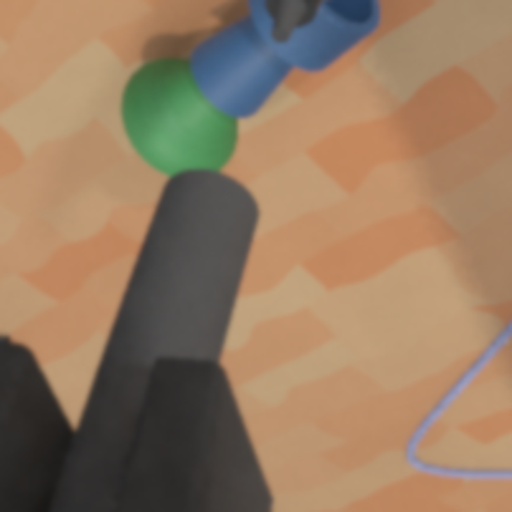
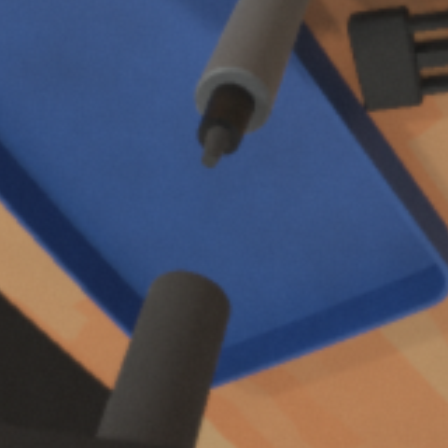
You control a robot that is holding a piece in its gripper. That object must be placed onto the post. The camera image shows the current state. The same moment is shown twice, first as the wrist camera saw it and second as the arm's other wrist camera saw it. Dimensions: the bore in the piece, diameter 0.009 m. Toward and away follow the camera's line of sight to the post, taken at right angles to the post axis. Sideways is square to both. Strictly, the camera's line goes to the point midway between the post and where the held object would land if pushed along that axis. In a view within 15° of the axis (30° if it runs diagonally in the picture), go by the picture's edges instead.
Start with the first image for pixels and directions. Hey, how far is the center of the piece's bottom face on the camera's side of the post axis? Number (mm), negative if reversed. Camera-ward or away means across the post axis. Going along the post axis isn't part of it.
-4.0
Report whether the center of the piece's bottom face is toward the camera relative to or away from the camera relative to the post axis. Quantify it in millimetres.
Away, 4.0 mm
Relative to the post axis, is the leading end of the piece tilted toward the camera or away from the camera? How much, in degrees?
0°
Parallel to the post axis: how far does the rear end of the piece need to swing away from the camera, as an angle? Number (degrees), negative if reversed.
0
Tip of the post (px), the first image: (280, 35)
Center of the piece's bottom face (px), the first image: (211, 203)
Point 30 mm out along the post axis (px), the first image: (223, 205)
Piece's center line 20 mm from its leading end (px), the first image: (164, 348)
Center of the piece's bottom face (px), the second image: (190, 301)
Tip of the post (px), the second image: (209, 161)
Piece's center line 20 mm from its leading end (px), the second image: (152, 422)
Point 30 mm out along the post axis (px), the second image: (156, 301)
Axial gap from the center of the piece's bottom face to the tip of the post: 26.6 mm
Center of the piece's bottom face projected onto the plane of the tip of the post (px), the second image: (231, 178)
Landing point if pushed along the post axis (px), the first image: (262, 55)
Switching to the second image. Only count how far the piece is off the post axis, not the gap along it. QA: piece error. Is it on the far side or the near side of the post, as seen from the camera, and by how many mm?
Far side, 1.5 mm
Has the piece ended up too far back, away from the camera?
Yes
